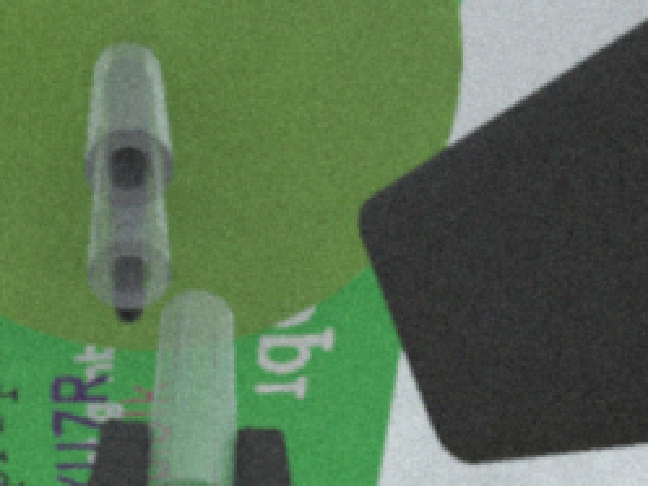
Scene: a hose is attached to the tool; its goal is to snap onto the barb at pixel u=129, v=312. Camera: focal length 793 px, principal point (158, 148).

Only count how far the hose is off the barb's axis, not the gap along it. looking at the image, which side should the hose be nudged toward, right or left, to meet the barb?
left
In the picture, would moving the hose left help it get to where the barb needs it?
Yes
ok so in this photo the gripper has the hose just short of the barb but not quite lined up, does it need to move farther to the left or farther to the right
farther to the left
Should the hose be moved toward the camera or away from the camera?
toward the camera
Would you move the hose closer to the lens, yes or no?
Yes
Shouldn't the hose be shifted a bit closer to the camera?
Yes
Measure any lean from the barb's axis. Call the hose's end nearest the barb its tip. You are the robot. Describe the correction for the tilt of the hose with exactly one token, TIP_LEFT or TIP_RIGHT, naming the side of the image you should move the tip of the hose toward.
TIP_LEFT
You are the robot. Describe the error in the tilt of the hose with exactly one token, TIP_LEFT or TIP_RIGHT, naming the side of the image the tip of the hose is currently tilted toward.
TIP_RIGHT
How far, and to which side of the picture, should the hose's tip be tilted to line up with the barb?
6° to the left
